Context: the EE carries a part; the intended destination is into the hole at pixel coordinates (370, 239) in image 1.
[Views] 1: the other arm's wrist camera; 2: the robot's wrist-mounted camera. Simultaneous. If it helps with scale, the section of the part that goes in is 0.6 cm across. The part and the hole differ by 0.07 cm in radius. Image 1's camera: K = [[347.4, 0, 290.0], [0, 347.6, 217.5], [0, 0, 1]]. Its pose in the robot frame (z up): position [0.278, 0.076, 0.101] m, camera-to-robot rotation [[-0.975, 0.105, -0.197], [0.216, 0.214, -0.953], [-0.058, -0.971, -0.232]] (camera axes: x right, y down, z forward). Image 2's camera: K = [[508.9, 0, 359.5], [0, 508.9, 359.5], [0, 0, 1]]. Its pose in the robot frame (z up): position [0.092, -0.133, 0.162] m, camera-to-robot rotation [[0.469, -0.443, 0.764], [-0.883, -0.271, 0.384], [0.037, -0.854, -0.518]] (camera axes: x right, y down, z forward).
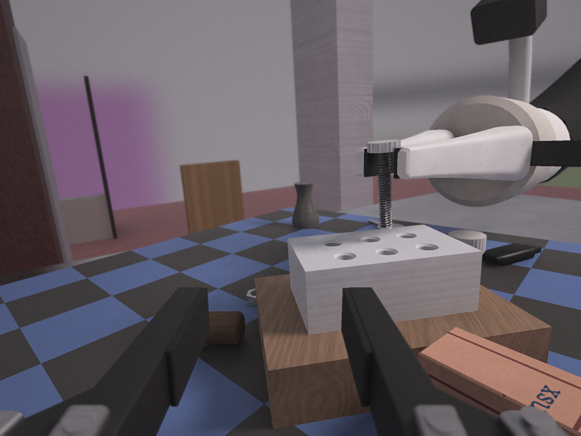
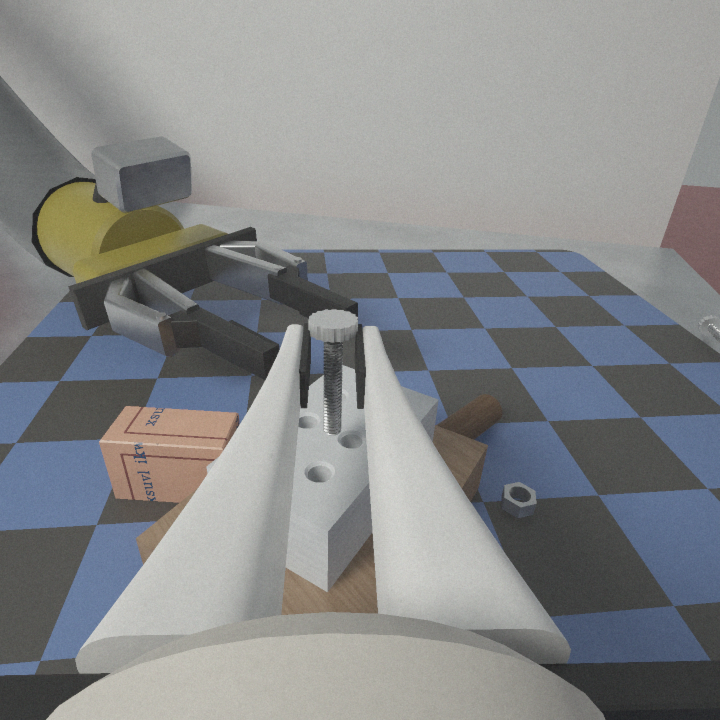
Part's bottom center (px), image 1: (385,227)
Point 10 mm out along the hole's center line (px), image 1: (370,218)
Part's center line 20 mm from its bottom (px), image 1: (384,185)
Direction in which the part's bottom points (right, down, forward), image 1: [0.10, 0.96, 0.27]
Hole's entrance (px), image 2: (351,439)
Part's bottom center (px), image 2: (332,430)
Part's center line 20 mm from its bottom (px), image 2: (332,377)
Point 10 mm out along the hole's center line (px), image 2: (352,415)
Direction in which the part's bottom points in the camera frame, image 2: [-0.03, 0.88, 0.47]
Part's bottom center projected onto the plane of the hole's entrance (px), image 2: (332,445)
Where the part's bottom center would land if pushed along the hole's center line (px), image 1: (385,240)

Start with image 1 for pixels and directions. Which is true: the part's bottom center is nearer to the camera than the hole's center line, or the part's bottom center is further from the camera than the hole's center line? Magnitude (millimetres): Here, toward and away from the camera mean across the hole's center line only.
1.0 mm nearer

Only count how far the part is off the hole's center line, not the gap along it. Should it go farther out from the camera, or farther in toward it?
Farther out from the camera, 1.0 mm.

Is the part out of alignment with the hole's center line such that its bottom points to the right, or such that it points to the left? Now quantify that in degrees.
1.8 degrees right

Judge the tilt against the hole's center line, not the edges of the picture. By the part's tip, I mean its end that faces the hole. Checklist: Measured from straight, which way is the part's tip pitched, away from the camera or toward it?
The tip is pitched 2.8° away from the camera.

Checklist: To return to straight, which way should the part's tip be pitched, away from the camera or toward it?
The tip should be pitched 2.8° toward the camera.

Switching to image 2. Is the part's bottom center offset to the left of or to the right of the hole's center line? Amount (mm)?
6.4 mm left

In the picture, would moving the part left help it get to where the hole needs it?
No
